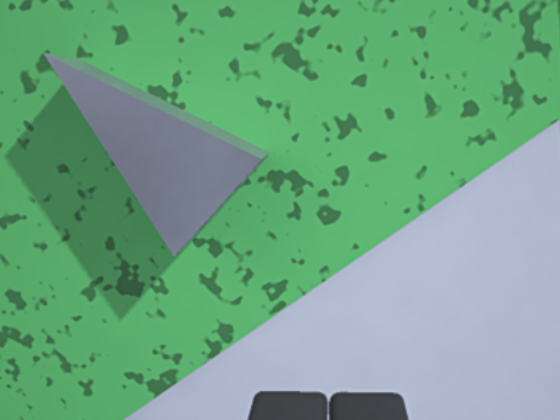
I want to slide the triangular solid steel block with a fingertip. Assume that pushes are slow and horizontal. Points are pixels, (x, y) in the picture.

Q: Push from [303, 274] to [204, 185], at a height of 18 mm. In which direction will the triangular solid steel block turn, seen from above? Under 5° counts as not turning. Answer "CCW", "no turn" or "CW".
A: no turn
